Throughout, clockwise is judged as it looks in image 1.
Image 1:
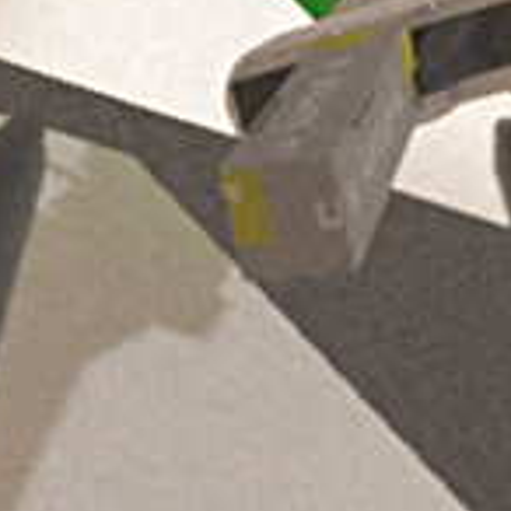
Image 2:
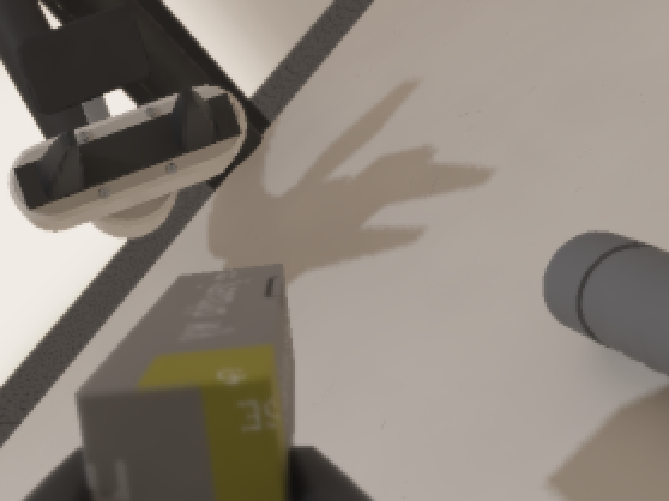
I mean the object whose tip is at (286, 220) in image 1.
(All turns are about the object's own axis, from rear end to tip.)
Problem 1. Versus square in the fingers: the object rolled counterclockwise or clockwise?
Clockwise
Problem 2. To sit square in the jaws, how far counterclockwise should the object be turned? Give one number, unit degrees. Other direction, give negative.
7
